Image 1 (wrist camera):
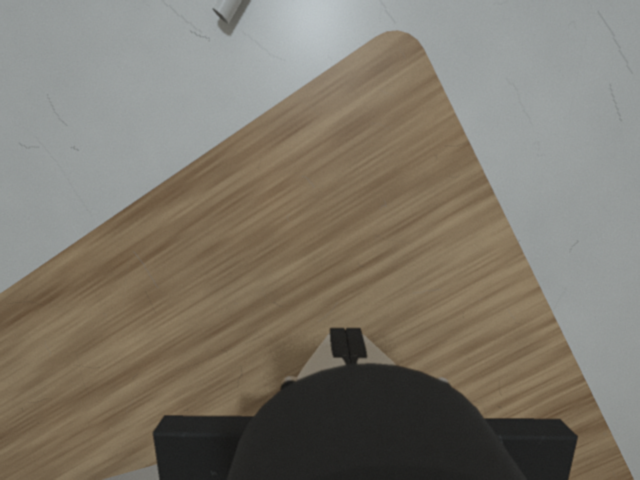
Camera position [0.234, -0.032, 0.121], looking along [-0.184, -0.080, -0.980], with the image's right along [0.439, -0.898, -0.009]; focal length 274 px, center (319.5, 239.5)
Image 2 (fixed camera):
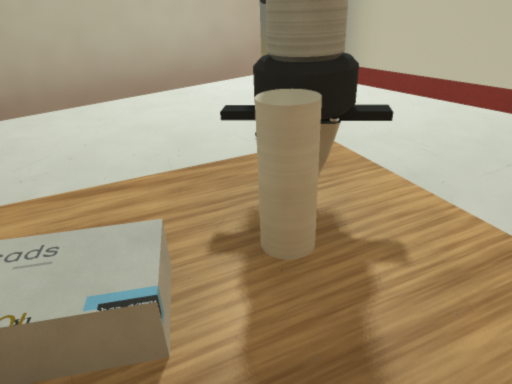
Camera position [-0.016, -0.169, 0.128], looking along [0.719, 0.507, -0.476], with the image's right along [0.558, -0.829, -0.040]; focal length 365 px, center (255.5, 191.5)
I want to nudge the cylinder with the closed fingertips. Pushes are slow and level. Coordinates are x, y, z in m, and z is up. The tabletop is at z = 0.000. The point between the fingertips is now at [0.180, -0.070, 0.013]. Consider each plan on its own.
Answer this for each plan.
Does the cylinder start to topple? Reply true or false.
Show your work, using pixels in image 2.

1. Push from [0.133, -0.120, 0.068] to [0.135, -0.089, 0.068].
Center of mass: [287, 177]
Path: [357, 144] to [298, 132]
The push is 0.068 m up, and the edge of the base is 0.016 m past the center of mass.
Tipping takes table friction over about 0.2, and most tables have more.
Answer: true

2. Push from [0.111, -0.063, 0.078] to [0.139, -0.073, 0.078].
Center of mass: [287, 177]
Path: [222, 119] to [273, 107]
The push is 0.078 m up, and the edge of the base is 0.016 m past the center of mass.
Tipping takes table friction over about 0.2, and most tables have more.
Answer: true
